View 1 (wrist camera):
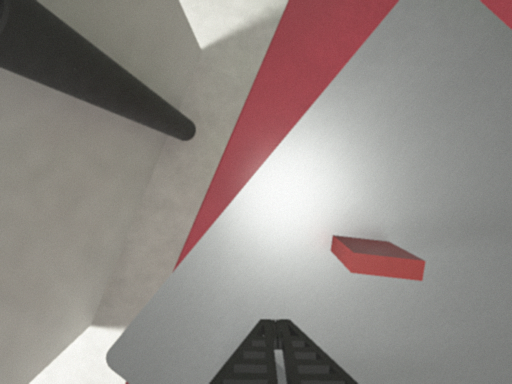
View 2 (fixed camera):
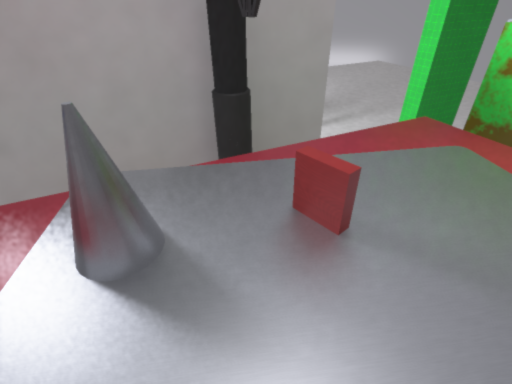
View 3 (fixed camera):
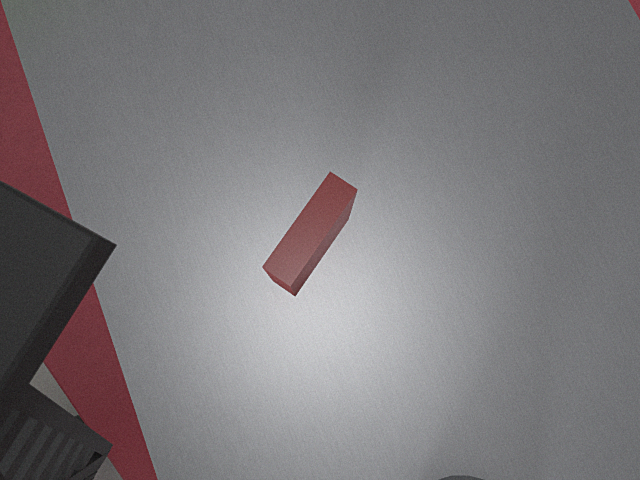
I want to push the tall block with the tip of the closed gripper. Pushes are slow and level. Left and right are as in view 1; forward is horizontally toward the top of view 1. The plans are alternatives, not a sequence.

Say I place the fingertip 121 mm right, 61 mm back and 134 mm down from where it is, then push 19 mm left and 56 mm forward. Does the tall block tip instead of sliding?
Yes

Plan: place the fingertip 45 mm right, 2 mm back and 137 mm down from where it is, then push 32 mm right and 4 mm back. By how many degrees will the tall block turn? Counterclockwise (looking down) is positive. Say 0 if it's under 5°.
0
